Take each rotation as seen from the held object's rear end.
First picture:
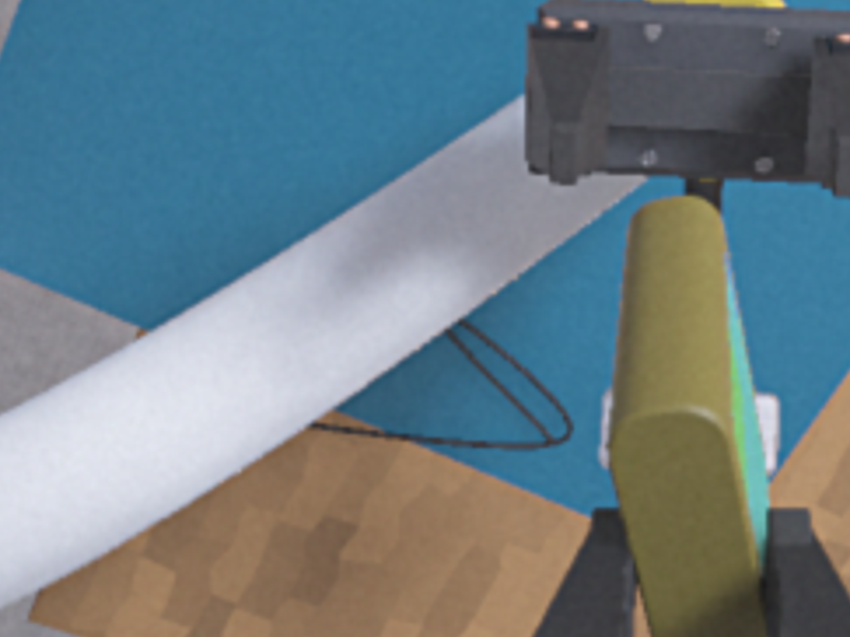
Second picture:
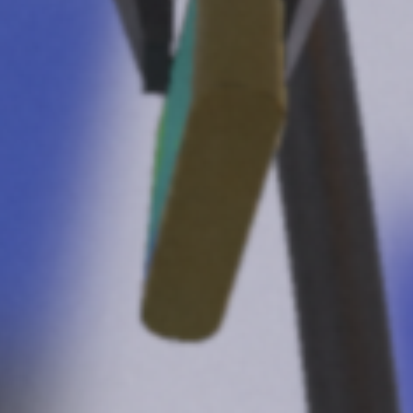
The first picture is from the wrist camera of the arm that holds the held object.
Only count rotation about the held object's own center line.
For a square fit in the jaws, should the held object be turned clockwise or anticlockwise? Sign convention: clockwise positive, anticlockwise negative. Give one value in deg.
+9.9

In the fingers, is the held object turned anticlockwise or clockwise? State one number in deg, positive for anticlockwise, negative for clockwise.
+9.9
